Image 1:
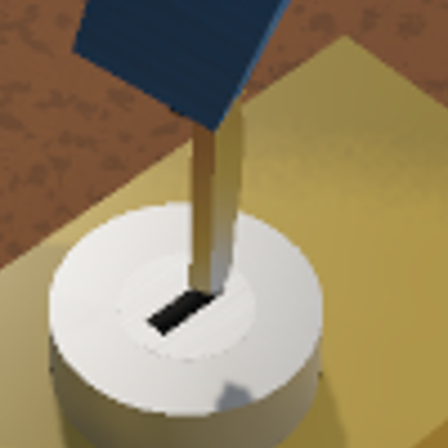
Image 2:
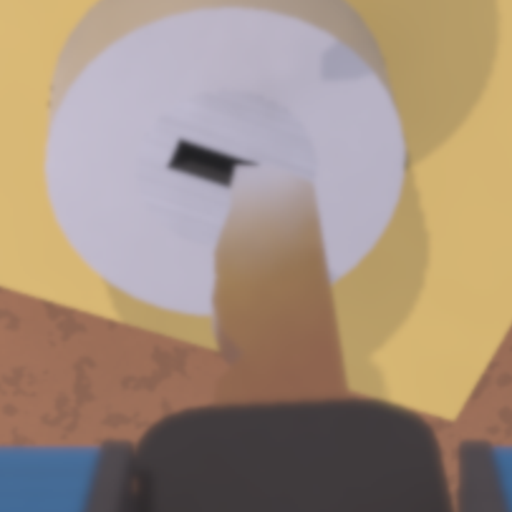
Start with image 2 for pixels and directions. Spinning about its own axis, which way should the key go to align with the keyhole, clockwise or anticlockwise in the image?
It should go clockwise.

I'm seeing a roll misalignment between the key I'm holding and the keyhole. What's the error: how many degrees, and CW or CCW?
24° CCW

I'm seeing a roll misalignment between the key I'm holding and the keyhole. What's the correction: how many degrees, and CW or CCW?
24° CW

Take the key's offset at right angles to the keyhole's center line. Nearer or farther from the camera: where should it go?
farther

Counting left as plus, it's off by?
-2.1 mm

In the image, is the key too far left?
No
